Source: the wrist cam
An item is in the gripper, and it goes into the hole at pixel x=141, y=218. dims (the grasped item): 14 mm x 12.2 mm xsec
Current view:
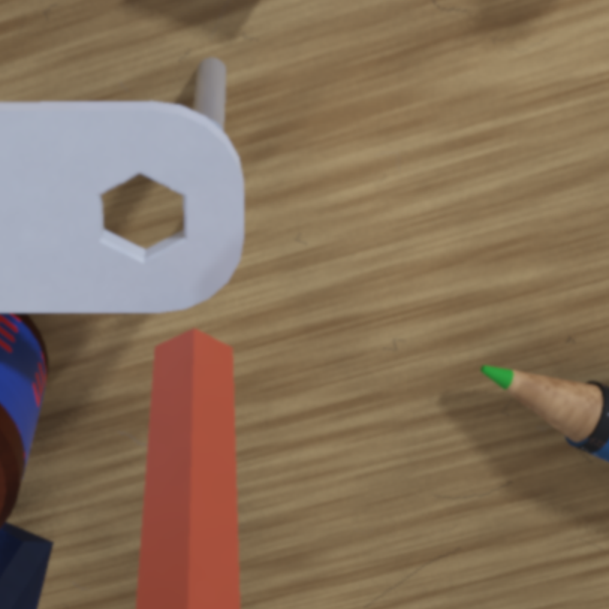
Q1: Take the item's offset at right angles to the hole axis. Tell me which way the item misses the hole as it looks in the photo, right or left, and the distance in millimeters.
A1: Right, 10.5 millimeters

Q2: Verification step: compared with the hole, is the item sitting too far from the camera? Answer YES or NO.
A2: YES

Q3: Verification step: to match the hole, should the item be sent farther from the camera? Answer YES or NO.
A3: NO

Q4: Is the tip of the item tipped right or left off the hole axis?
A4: Left

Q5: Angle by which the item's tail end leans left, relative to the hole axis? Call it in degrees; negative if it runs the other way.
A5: -2

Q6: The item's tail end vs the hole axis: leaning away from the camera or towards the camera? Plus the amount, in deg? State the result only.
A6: 0 deg

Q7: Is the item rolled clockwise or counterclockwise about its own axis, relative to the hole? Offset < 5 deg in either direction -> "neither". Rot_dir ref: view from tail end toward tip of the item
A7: neither

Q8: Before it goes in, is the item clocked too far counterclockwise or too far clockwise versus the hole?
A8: clockwise
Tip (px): (193, 365)
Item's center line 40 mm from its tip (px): (189, 550)
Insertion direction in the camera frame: [0.02, -0.39, 0.92]
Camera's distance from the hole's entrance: 19.2 cm
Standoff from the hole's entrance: 6.4 mm
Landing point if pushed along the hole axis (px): (194, 342)
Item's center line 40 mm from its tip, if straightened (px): (181, 547)
